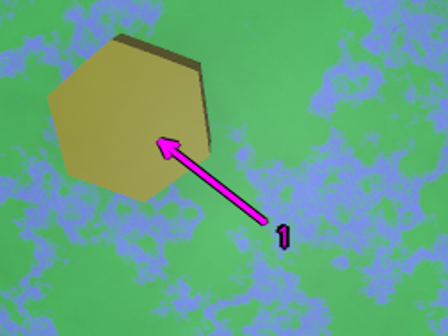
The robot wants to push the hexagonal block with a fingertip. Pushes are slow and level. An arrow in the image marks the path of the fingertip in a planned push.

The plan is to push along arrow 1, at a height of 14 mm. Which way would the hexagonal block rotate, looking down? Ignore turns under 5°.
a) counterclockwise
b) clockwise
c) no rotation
c
